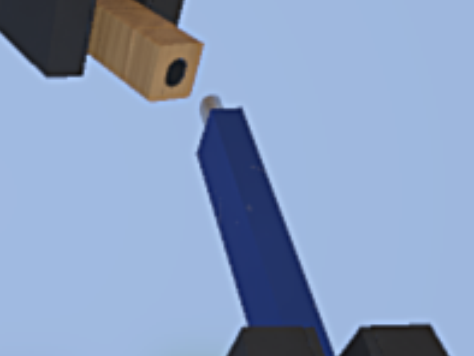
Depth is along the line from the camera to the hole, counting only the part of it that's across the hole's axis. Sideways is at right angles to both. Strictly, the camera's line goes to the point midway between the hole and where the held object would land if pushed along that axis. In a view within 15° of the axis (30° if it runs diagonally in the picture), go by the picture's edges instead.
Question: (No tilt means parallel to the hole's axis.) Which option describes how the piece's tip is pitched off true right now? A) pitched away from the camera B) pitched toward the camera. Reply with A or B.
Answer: A
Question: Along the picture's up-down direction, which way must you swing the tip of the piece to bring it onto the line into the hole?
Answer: Downward
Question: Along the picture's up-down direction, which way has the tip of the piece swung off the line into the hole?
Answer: Upward
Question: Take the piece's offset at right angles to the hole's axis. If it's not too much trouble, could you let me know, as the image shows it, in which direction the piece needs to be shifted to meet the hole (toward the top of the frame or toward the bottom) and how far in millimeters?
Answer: Toward the top of the frame, 1.0 mm
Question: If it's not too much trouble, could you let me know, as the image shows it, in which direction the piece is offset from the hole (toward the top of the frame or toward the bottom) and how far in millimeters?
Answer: Toward the bottom of the frame, 1.0 mm
